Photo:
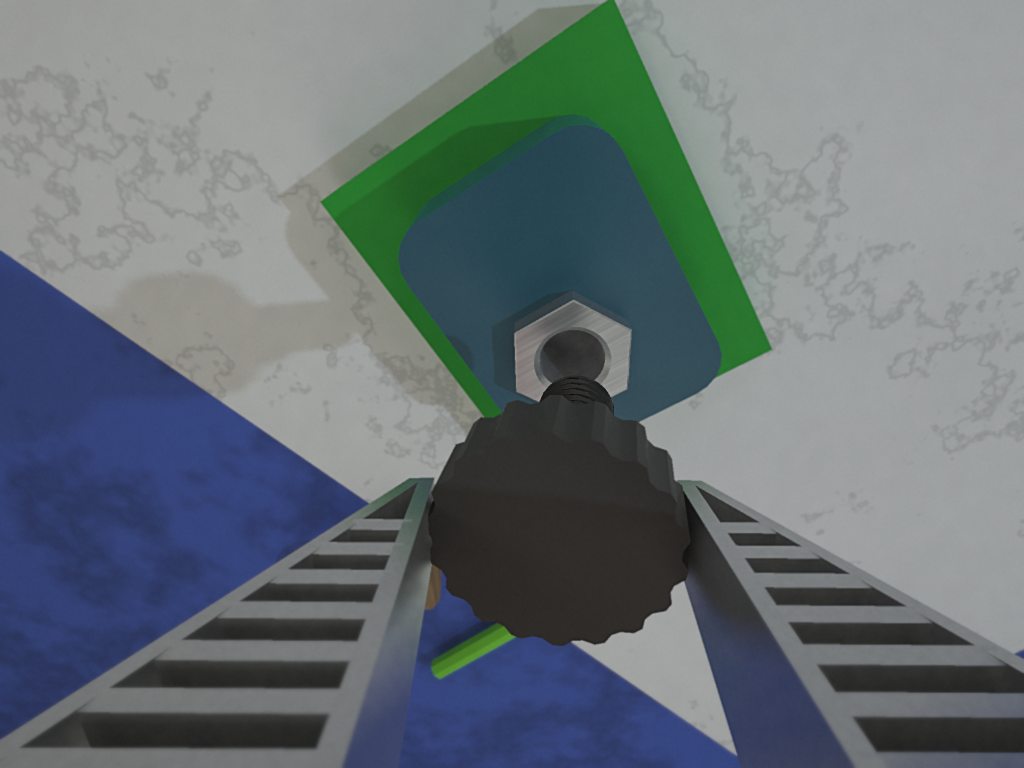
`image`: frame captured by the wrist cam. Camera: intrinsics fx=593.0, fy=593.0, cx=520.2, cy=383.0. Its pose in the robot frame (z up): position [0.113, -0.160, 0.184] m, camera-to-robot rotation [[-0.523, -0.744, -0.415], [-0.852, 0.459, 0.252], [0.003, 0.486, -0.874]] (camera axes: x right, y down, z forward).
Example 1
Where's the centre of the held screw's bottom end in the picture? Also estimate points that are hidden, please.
(576, 407)
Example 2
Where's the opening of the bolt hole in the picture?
(572, 362)
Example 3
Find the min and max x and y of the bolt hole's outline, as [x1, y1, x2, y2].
[539, 332, 605, 391]
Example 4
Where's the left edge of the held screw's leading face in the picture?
(543, 411)
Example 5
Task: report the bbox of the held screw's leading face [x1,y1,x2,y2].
[542, 376, 611, 437]
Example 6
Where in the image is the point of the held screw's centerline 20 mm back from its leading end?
(567, 458)
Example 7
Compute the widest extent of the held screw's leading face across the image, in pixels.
69
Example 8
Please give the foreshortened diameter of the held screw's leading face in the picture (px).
61
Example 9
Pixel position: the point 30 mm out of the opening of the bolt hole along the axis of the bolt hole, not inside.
(584, 429)
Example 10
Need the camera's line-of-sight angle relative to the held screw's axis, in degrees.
27.6
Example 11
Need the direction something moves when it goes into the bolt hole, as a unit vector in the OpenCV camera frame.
[0.00, -0.49, 0.87]
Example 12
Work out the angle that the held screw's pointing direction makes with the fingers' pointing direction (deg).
9.9
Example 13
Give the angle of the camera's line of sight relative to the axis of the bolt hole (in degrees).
27.5
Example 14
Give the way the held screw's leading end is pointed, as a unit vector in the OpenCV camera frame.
[0.16, -0.42, 0.89]
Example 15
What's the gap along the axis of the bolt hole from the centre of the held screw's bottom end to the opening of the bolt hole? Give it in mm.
25.3 mm
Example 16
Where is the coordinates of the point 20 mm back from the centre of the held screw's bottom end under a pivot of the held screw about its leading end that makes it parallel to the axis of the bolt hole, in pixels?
(586, 465)
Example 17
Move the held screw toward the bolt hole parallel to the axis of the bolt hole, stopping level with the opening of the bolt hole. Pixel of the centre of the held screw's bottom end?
(567, 354)
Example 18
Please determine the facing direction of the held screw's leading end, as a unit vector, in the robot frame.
[-0.14, -0.11, -0.98]
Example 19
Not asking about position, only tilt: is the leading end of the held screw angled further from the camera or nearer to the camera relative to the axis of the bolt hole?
further
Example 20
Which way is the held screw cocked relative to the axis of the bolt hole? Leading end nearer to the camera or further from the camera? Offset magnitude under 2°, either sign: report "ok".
further
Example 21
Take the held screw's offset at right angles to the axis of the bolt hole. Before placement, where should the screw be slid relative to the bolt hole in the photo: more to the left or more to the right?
It should be slid more to the right.
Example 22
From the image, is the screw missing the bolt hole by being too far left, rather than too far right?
Yes
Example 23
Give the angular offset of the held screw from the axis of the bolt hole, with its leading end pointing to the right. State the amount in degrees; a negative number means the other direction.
8.6
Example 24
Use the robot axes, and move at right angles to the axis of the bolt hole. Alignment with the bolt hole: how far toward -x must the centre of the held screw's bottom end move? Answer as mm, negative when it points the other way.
2.6
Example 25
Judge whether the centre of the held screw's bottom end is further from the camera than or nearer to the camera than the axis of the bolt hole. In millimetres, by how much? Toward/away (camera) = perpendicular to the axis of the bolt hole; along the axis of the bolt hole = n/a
2.4 mm nearer
